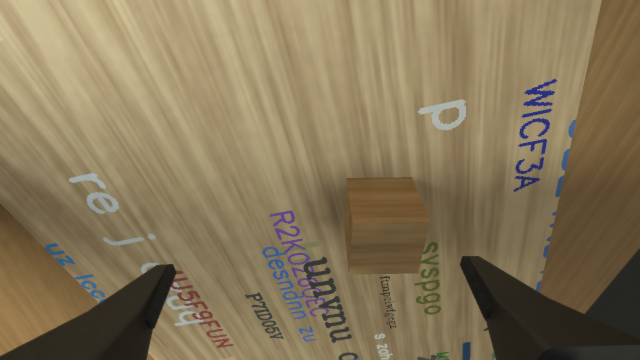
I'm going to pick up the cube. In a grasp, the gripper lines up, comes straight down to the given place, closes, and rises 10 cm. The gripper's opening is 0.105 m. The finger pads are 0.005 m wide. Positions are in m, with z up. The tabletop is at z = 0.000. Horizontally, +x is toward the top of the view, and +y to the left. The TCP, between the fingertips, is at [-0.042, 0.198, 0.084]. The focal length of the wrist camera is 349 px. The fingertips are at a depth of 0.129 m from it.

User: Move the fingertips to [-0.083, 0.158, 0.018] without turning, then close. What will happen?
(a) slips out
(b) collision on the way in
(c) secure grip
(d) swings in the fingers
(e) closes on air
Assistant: c

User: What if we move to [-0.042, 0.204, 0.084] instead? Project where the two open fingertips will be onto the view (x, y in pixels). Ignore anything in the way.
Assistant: [160, 267] and [445, 260]

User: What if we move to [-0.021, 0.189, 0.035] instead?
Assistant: [219, 149] and [455, 143]

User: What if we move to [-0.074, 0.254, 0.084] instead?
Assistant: [57, 321] and [310, 313]

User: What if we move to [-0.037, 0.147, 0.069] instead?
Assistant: [313, 227] and [577, 220]

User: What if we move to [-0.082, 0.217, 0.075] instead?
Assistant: [160, 311] and [392, 304]

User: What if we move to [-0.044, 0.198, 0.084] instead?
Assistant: [176, 270] and [459, 262]

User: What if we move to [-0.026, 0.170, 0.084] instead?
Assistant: [246, 233] and [552, 225]

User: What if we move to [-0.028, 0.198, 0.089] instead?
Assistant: [159, 251] and [476, 242]
